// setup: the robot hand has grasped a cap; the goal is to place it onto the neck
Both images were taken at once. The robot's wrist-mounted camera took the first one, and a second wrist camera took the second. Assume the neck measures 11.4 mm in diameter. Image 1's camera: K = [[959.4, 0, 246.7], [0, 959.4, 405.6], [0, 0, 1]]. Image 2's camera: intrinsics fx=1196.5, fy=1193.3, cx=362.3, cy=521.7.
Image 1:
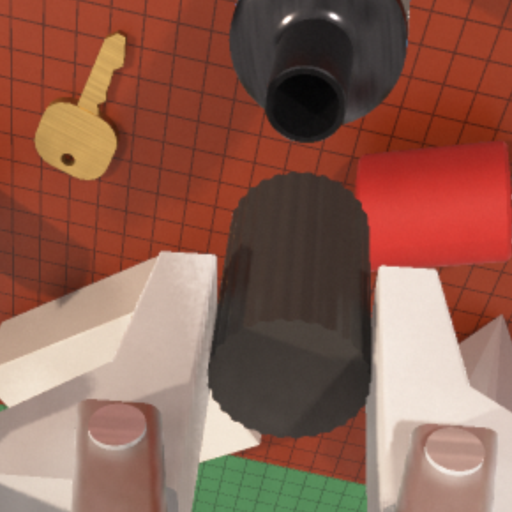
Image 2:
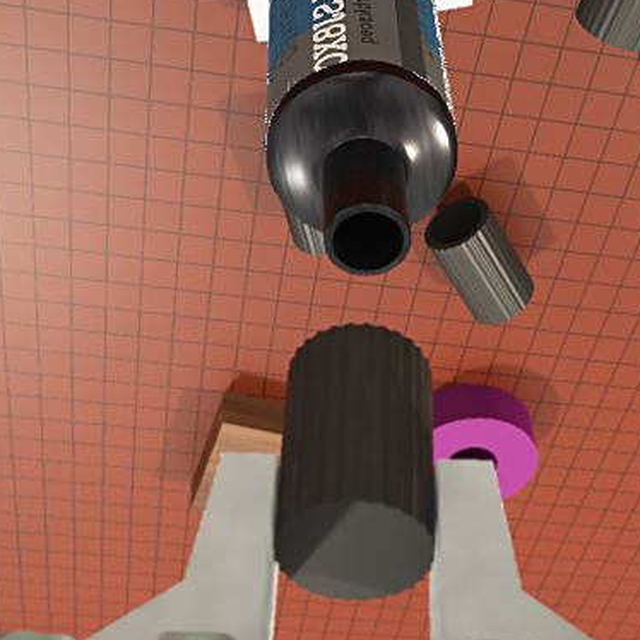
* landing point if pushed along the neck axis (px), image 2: (351, 232)
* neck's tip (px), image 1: (305, 106)
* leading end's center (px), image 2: (359, 377)
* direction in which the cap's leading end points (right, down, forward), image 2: [0.02, -0.77, 0.64]
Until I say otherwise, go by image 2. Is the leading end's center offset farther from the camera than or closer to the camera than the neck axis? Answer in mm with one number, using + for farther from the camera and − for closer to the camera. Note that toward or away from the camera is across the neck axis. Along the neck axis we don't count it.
-1.7
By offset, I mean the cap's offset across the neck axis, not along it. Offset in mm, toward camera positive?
1.7 mm
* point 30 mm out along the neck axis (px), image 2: (378, 406)
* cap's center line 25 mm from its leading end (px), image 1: (288, 379)
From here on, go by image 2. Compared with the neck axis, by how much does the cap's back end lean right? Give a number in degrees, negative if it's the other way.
-3.4
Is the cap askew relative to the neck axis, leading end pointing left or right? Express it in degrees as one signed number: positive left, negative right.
-3.4
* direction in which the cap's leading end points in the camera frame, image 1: [0.08, -0.71, 0.70]
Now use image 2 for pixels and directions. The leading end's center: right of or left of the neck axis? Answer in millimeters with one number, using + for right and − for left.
-1.9
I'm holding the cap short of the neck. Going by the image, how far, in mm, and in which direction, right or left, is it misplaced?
1.9 mm, left
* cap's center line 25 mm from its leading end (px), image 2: (354, 550)
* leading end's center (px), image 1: (299, 232)
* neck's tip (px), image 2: (367, 242)
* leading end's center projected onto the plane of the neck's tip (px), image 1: (319, 118)
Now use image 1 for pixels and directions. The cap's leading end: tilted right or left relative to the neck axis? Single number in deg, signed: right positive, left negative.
-3.4
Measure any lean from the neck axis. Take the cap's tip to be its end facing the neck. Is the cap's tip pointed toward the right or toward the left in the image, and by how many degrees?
Toward the left, 3.4°
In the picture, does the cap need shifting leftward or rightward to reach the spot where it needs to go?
It needs shifting leftward.
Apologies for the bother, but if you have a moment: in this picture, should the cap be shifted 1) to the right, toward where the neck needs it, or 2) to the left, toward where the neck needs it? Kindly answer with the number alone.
2
